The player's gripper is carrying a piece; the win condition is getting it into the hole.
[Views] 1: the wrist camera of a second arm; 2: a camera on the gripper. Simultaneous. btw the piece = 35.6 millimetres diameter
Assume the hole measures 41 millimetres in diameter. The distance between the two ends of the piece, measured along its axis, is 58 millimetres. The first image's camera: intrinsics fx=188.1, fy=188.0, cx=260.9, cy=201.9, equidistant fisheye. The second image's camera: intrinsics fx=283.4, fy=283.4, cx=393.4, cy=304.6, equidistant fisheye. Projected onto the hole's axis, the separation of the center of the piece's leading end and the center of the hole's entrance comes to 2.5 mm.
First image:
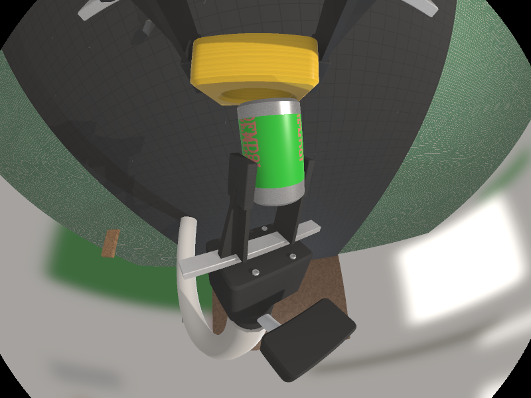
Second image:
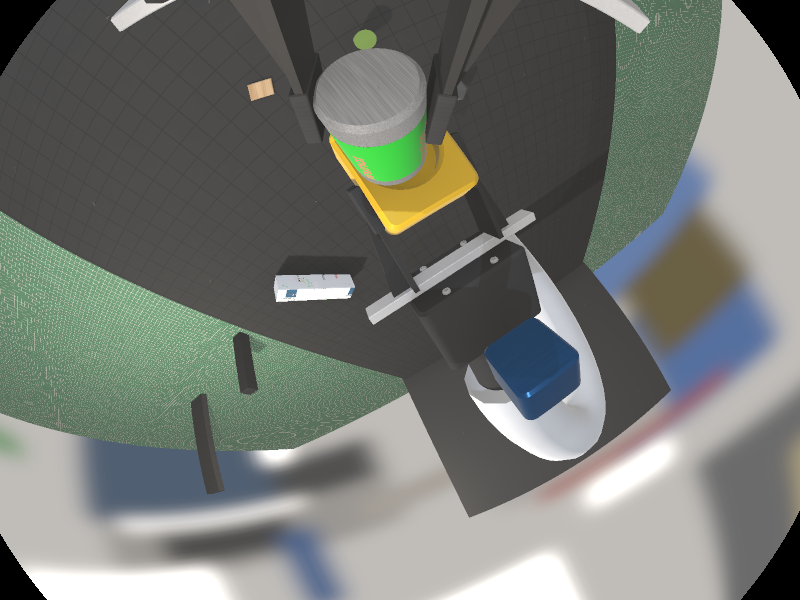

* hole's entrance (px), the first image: (257, 97)
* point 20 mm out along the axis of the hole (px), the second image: (402, 130)
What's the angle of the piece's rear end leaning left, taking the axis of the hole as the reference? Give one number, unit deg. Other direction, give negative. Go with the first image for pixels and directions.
-7
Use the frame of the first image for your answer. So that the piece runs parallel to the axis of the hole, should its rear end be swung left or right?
left
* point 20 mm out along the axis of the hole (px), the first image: (256, 131)
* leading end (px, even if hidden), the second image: (389, 152)
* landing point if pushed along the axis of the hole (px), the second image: (389, 154)
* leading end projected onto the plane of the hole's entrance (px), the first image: (268, 97)
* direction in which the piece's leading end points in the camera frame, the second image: [0.11, -0.13, 0.99]
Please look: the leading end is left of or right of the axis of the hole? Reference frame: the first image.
right
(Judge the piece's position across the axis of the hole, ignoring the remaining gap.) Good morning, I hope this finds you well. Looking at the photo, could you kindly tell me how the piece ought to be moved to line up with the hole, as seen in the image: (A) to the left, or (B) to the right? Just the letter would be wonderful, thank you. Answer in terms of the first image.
A
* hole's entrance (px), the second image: (399, 148)
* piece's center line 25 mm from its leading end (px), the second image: (382, 129)
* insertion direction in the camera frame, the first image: [0.02, -0.94, -0.34]
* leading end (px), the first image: (267, 101)
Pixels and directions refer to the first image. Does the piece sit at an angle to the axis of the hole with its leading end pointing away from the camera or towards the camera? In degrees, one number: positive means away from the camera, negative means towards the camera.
-5
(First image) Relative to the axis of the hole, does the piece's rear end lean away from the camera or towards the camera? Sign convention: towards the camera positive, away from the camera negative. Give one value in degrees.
-5
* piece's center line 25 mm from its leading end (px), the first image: (272, 143)
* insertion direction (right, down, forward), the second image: [-0.04, -0.13, 0.99]
